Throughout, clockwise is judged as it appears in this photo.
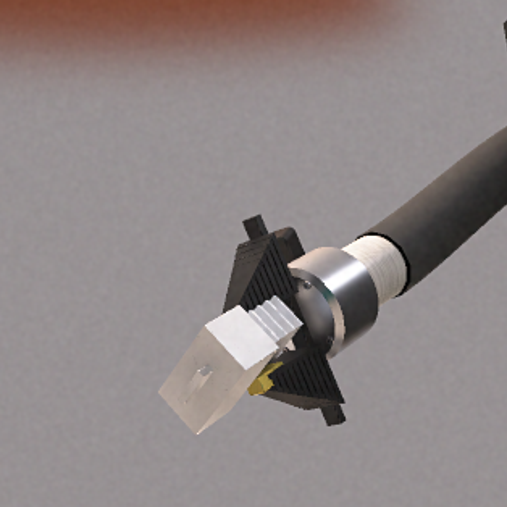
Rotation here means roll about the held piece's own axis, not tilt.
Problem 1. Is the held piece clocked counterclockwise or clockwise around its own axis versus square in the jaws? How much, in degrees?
Counterclockwise, 28°
